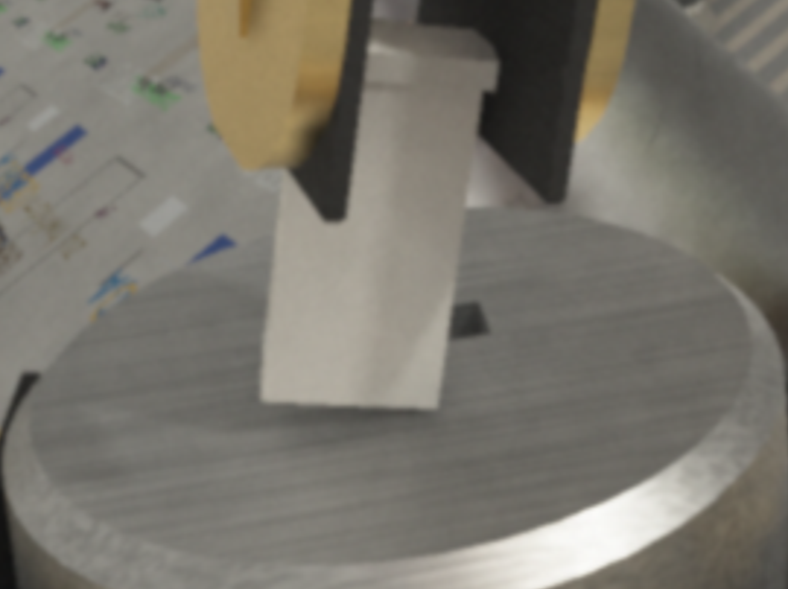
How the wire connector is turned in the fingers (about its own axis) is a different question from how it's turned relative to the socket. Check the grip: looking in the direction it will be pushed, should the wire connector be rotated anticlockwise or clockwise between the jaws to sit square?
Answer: It should be rotated anticlockwise between the jaws.
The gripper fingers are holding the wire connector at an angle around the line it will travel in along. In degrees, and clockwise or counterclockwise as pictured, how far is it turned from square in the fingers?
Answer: 18 degrees, clockwise
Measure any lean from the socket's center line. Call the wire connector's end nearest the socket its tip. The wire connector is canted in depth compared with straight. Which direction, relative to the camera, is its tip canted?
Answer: Away from the camera
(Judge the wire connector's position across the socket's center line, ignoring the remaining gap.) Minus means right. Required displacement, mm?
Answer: -4.7 mm
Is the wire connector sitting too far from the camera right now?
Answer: No
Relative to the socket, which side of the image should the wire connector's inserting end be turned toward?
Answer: Right
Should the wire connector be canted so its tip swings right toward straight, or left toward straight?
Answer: Right
